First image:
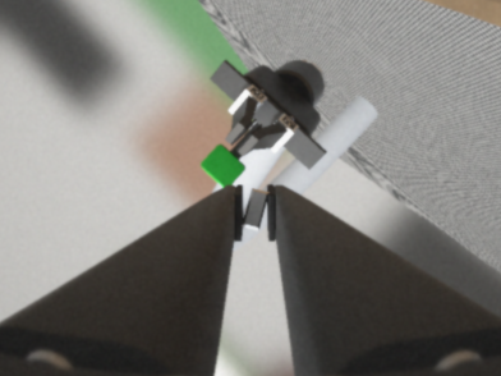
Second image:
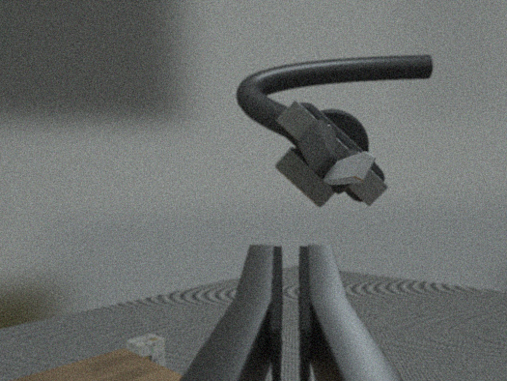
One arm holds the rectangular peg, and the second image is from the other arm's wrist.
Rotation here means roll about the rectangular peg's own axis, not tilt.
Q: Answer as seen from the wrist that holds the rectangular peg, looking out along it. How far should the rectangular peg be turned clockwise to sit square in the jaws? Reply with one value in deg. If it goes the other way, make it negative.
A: -14.8
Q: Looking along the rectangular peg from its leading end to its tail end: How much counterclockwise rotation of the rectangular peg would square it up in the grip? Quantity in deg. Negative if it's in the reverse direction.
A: -14.8
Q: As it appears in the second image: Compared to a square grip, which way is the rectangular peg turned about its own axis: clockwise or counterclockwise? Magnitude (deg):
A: 14.8° counterclockwise
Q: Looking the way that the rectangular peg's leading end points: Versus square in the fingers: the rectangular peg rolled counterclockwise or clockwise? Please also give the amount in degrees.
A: 14.8° clockwise
